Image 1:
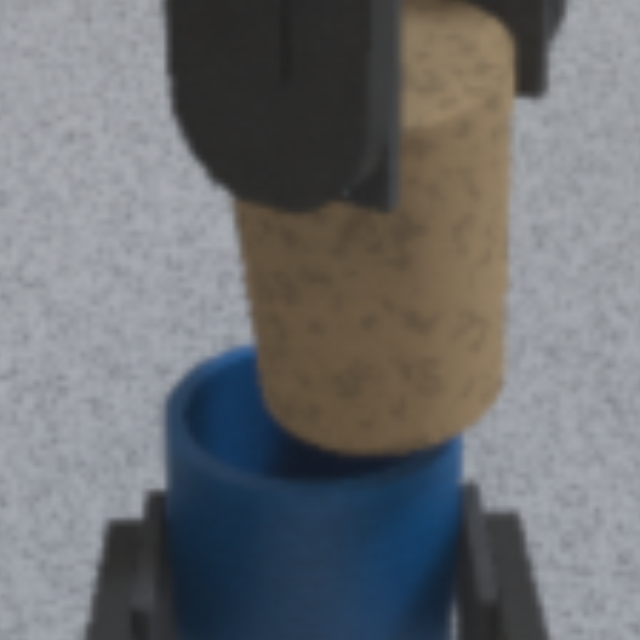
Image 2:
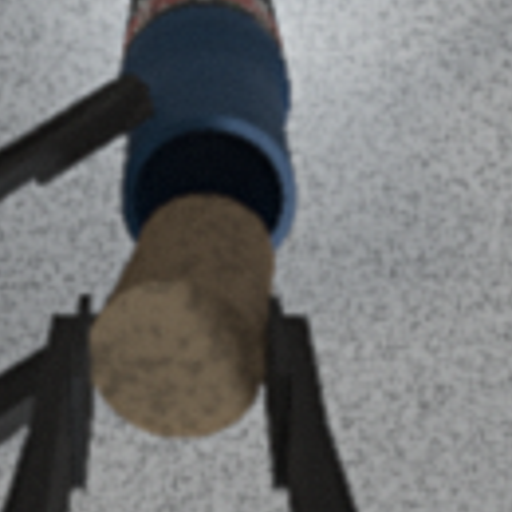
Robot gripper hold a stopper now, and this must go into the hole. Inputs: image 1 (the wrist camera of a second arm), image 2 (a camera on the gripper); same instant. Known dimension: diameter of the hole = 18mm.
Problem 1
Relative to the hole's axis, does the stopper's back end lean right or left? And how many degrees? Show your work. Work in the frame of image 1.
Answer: Leading end at (382, 375)
10 mm back along its center line: (374, 251)
If it were straight, that would be at (385, 240)
The difference has a component of 10.5 px left
At about 15.56 px/mm, that's 10.5 / 15.56 = 0.7 mm
Its back end leans asin(0.7 / 10) = 4° that way, so its leading end points right
Answer: 4° left
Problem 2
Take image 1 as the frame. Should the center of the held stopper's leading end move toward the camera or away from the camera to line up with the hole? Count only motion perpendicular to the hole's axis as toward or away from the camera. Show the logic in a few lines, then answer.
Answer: Image 1: leading end at (382, 375), hole at (312, 410)
Image 2: leading end at (206, 260), hole at (208, 200)
Let g be the gap along the axis, d the offset away from image 1's camera, and s the offset to the right in image 1
s ≈ 4.8 mm
In image 1 it looks 2.3 mm out along the axis: 0.86 g + 0.52 d - 0.01 s = 2.3
In image 2 it looks -0.6 mm across the axis (right is positive): 0.89 d + 0.45 s = -0.6
Solving: g = 4.6 mm, d = -3.1 mm
Answer: away
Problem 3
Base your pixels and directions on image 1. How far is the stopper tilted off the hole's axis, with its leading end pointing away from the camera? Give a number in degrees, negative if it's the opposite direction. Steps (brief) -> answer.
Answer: Leading end at (382, 375)
10 mm back along its center line: (374, 251)
If it were straight, that would be at (385, 240)
The difference has a component of 9.0 px toward the camera
At about 6.98 px/mm, that's 9.0 / 6.98 = 1.3 mm
Its back end leans asin(1.3 / 10) = 7° that way, so its leading end points away from the camera
Answer: 7
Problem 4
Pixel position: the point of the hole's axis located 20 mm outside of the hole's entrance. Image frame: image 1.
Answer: (312, 144)
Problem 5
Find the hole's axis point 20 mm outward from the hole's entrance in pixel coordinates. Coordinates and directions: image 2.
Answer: (211, 274)
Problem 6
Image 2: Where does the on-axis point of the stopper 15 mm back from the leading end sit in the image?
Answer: (187, 320)
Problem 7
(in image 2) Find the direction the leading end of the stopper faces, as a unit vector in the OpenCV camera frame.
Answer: [0.10, -0.51, 0.86]
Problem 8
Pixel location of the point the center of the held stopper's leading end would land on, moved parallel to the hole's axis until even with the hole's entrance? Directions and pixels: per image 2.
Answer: (205, 244)
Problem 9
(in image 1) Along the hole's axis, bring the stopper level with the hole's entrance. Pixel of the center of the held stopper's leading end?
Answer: (381, 434)
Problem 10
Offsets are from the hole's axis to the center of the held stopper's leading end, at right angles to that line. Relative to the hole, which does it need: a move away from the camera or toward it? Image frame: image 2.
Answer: toward
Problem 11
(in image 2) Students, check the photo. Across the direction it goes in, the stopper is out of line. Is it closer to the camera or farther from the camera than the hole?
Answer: Farther
